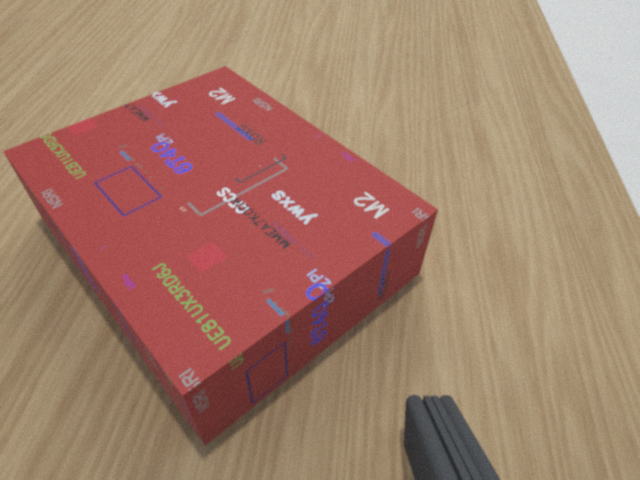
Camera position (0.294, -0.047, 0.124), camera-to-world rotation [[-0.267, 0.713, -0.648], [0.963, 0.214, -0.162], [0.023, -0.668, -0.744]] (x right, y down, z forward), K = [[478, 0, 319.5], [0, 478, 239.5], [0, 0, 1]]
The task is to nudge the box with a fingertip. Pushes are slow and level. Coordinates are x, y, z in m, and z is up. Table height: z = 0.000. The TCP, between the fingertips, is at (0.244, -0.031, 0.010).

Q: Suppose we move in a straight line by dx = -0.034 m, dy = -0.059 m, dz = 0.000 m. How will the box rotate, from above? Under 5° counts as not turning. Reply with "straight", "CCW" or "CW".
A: straight

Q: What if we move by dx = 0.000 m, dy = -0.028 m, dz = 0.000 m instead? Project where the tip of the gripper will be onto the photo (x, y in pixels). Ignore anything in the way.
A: (315, 392)
